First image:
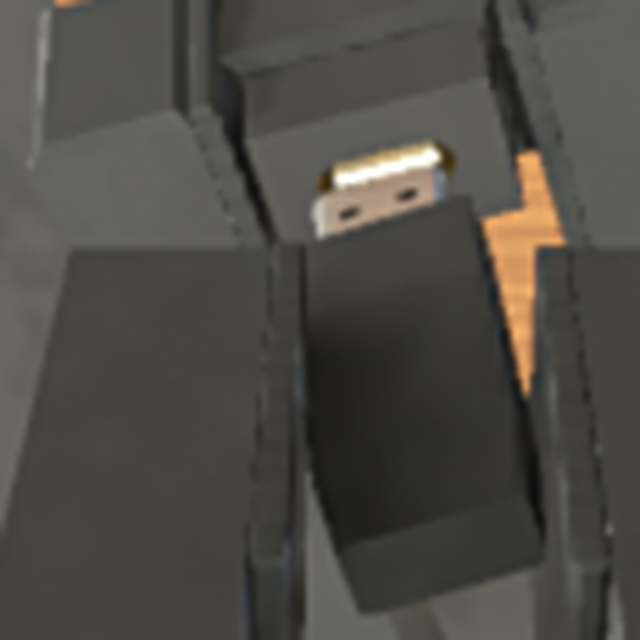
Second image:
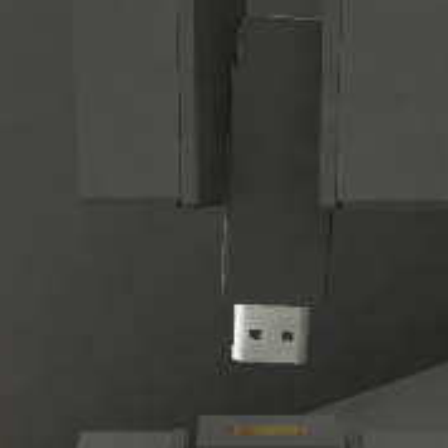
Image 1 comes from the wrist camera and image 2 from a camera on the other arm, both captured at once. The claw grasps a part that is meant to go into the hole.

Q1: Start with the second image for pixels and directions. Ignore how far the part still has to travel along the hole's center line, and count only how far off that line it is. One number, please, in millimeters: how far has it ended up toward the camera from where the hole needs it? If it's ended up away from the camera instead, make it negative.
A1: -3.1 mm
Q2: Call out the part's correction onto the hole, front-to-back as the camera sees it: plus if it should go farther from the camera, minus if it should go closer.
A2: -3.1 mm
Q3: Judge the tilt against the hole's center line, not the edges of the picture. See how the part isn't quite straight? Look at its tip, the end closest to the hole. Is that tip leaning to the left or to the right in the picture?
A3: Left
